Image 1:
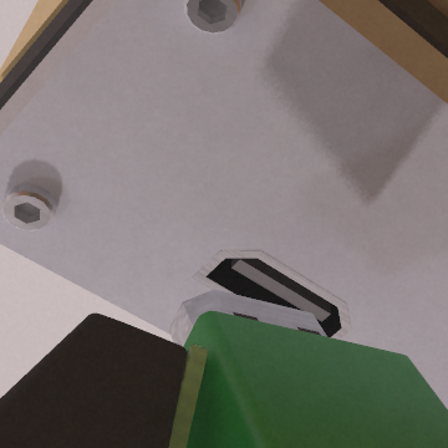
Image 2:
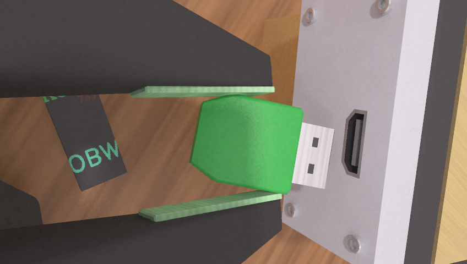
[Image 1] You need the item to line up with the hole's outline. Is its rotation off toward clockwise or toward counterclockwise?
It's off toward counterclockwise.
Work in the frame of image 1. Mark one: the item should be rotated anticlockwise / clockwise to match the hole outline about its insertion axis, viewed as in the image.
clockwise
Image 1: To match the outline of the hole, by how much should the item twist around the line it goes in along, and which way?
Clockwise, 11°.
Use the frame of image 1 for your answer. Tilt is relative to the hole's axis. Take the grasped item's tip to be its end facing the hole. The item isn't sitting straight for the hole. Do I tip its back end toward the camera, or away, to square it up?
Away
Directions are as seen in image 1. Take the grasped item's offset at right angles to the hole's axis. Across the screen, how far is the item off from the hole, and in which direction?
2.5 mm to the left
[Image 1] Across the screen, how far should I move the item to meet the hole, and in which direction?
2.5 mm to the right
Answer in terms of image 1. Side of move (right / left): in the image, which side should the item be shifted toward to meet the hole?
Right
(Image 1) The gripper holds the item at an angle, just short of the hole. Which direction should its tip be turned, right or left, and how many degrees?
Right, 19 degrees
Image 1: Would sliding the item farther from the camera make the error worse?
No
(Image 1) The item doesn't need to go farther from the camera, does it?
Yes, it does.
